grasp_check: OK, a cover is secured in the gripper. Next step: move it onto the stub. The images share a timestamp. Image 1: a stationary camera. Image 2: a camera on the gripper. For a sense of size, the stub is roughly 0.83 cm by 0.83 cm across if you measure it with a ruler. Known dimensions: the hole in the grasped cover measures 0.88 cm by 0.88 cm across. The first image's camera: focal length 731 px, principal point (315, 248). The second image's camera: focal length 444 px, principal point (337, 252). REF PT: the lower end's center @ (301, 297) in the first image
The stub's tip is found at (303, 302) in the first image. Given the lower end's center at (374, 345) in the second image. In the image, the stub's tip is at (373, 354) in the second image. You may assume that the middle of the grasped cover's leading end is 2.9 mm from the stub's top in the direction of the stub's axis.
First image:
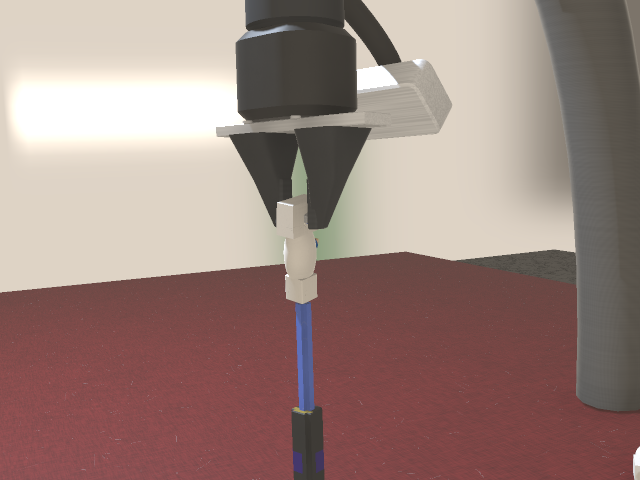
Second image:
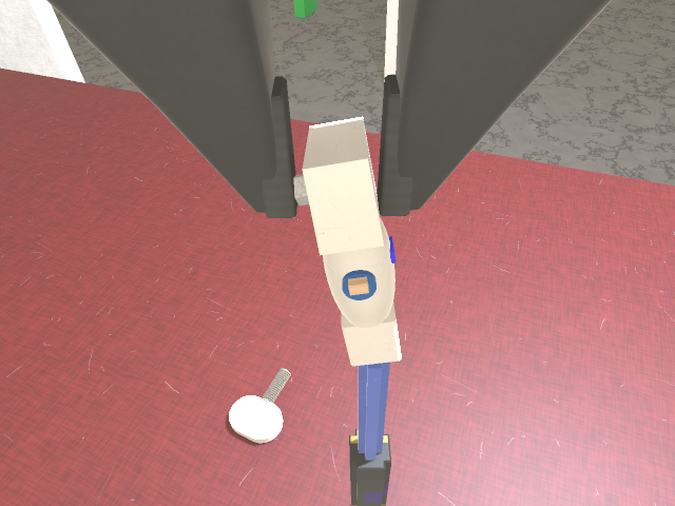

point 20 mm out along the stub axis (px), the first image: (301, 267)
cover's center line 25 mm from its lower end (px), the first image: (300, 255)
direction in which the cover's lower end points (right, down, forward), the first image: [0.02, 0.94, 0.34]
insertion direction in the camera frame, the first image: [0.03, 0.99, 0.13]
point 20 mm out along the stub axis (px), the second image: (375, 306)
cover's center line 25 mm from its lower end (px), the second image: (360, 270)
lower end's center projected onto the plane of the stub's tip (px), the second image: (374, 351)
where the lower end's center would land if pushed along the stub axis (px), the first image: (301, 303)
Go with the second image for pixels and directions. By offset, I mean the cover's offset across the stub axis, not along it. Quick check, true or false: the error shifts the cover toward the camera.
False
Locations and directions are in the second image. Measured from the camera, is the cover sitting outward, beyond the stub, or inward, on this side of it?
Outward
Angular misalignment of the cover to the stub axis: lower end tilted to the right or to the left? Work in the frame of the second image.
right
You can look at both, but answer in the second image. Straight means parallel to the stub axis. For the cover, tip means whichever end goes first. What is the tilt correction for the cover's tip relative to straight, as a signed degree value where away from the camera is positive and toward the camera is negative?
+8°
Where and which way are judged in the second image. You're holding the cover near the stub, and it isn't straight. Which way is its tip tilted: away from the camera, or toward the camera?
toward
